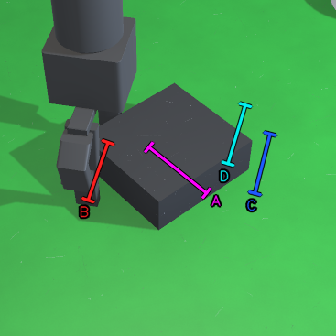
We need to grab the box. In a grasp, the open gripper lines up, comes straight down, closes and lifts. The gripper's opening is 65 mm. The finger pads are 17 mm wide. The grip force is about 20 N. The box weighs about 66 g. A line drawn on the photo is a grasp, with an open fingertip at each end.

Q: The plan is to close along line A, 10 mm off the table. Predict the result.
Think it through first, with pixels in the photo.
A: Open fingertips: (149, 147) and (206, 193)
Way in: a finger hits the box at (140, 132).
Answer: A finger hits the box on the way in.
